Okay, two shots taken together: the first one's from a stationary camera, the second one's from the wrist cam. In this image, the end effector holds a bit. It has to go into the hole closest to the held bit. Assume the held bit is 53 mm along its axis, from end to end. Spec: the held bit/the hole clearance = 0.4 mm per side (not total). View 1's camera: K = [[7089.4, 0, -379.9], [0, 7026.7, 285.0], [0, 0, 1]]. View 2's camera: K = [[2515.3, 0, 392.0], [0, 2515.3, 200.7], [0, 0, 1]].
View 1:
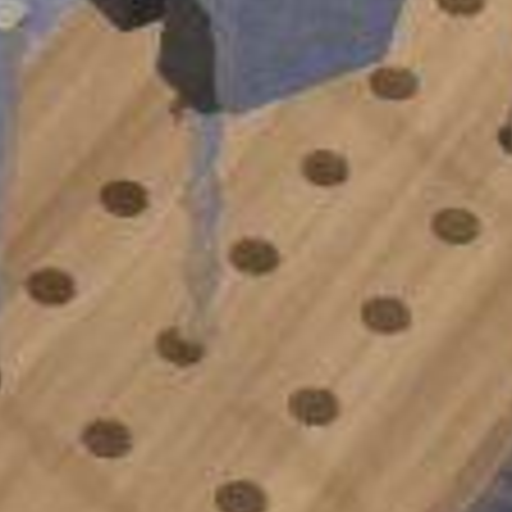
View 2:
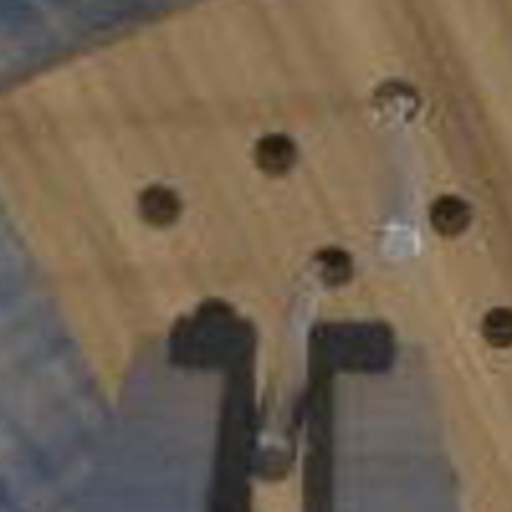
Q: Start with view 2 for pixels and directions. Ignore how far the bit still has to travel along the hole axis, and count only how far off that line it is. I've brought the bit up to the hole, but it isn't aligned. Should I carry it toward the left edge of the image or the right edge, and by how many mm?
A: The right edge, 1.7 mm

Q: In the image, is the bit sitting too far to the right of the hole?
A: No

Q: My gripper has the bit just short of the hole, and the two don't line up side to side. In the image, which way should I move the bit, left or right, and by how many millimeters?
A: Right, 1.7 mm

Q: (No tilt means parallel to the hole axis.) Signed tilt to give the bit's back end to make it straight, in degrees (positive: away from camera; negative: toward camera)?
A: +6°

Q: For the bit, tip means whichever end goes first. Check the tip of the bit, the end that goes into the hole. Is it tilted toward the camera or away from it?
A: Away from it

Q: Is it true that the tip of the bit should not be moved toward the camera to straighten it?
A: No

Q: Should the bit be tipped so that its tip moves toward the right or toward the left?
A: Its tip should move toward the left.
